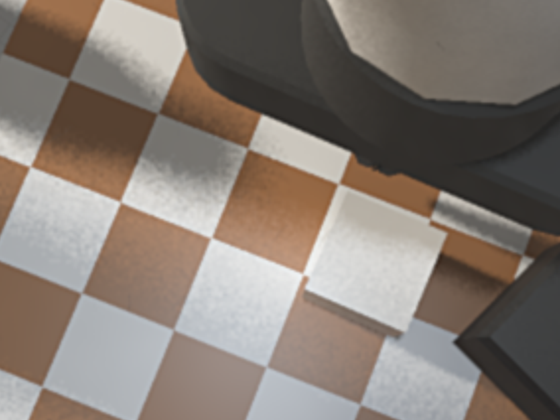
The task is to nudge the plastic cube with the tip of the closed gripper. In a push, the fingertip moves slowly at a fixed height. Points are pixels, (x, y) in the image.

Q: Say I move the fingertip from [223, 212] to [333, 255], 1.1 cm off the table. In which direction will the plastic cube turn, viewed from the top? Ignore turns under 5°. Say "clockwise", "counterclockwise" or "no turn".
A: no turn
